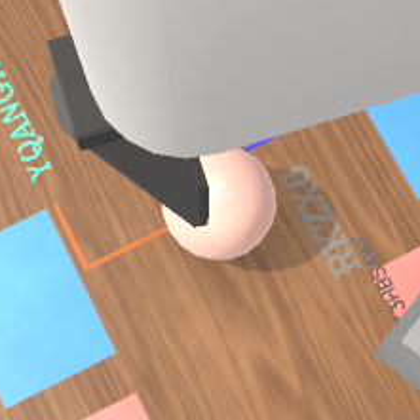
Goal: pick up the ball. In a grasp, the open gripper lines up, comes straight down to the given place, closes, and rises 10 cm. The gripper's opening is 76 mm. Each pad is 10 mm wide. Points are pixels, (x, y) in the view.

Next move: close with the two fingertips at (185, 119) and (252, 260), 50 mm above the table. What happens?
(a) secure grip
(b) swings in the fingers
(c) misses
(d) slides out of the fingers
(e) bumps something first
d
